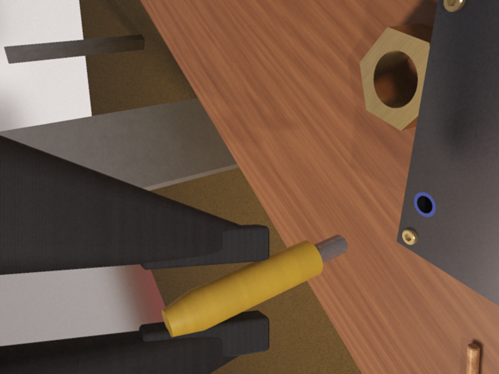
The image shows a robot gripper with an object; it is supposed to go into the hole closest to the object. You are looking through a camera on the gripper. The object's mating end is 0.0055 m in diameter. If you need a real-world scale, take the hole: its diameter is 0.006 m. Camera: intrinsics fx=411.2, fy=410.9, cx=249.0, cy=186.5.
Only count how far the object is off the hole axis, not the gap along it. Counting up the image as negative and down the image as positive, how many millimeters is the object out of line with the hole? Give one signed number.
+1.6 mm
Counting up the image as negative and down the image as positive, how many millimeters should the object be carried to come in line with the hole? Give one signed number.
-1.6 mm
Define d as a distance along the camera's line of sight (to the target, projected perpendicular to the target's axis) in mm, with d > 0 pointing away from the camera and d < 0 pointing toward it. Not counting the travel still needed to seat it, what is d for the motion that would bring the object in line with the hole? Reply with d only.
3.9
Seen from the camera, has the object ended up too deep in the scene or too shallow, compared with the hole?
Too shallow
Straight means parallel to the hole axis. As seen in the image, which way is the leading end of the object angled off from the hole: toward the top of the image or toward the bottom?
top
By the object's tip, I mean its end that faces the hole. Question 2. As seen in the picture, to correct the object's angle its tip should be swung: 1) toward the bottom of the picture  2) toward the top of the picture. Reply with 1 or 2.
1
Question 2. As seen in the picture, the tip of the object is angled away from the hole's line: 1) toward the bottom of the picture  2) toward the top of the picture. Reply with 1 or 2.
2
